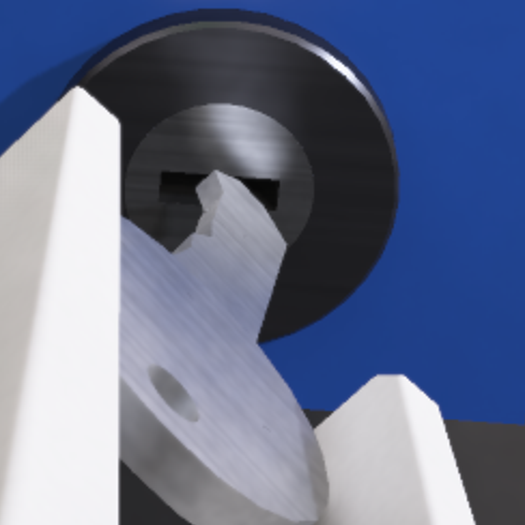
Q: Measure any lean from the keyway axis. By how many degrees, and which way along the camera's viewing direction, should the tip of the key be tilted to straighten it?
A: 13° toward the camera

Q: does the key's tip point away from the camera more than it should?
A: yes

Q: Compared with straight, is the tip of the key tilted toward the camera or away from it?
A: The tip is tilted 13° away from the camera.

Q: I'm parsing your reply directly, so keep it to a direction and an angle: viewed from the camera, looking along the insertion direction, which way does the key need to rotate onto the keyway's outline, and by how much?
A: counterclockwise 40°

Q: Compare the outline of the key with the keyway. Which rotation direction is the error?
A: Clockwise

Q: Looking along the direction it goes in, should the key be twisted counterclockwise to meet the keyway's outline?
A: Yes.

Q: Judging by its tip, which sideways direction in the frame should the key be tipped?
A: Left

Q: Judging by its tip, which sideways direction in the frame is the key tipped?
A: Right

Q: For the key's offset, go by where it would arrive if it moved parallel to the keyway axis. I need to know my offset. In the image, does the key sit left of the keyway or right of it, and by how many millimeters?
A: Right of it, 1.6 mm

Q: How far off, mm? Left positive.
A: -1.6 mm

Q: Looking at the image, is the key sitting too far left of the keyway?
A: No
